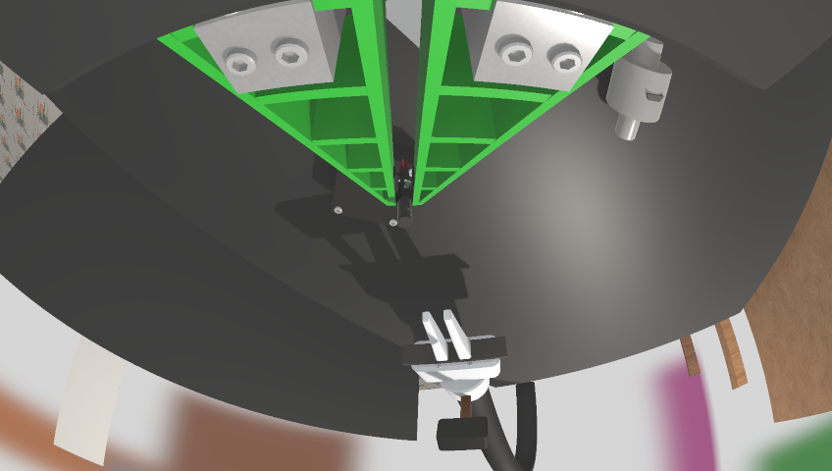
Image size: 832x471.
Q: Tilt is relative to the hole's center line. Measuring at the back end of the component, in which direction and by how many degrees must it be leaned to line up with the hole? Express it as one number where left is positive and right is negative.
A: +4°
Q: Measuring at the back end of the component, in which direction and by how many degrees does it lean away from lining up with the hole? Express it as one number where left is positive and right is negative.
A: -4°
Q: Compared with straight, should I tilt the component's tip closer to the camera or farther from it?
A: Closer to the camera.
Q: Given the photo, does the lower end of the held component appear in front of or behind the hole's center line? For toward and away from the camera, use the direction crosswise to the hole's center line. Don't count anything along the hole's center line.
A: in front
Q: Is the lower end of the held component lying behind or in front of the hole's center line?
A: in front
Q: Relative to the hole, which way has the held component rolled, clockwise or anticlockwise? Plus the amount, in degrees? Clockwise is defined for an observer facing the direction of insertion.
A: Unclear from this view: somewhere between 15° clockwise and 34° anticlockwise. A closer look or another angle would help.
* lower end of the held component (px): (403, 162)
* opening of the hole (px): (398, 173)
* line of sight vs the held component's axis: 33°
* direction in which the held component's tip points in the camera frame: [-0.03, -0.72, 0.69]
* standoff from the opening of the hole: 30.7 mm
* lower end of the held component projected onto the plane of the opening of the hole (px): (407, 130)
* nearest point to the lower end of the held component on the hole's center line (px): (394, 206)
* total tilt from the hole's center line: 6°
